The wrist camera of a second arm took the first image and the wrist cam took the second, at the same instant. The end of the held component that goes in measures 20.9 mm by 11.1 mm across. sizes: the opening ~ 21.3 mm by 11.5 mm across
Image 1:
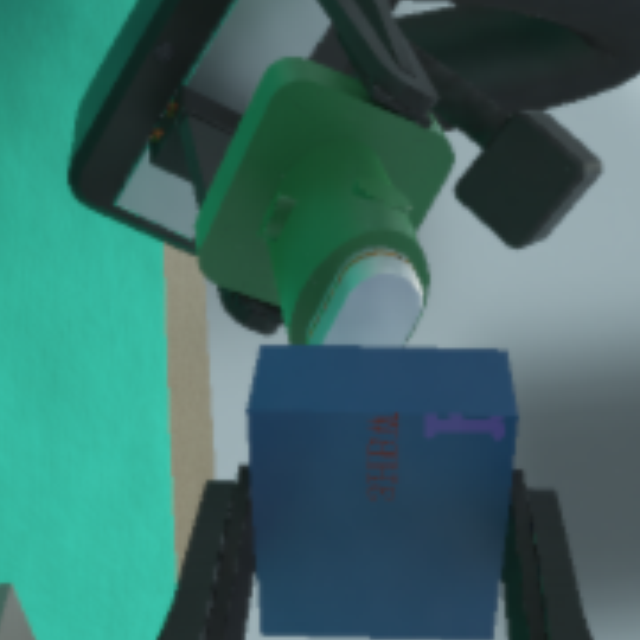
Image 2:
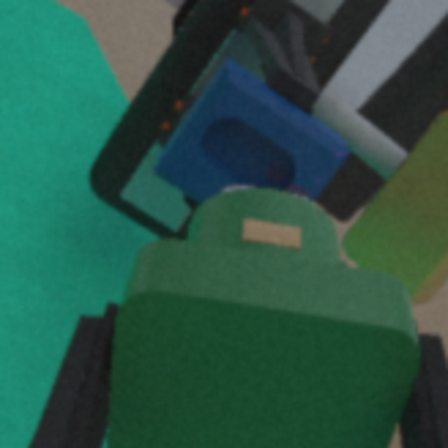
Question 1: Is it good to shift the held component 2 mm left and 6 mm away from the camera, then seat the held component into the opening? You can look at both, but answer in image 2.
No. That move goes the wrong way. Tilt the held component's back end 5° right and 10° towards the camera, pivoting on its tip. Twist it 26° clockwise, as seen from its back end. Move the held component 2 mm left and 6 mm towards the camera. Then push it straight in.
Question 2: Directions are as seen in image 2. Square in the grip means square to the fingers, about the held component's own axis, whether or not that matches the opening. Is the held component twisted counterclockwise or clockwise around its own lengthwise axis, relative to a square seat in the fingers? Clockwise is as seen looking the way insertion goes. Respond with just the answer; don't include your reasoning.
clockwise
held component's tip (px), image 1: [367, 336]
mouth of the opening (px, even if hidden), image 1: [387, 462]
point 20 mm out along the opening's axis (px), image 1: [388, 377]
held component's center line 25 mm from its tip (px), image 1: [339, 251]
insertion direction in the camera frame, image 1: [-0.06, 0.62, -0.78]
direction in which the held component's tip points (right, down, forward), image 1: [0.14, 0.66, -0.74]
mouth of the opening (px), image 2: [248, 157]
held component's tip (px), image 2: [265, 215]
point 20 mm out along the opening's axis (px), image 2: [251, 183]
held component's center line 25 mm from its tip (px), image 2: [261, 290]
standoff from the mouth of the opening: 22 mm
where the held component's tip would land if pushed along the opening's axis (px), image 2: [261, 182]
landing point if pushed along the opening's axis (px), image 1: [363, 425]
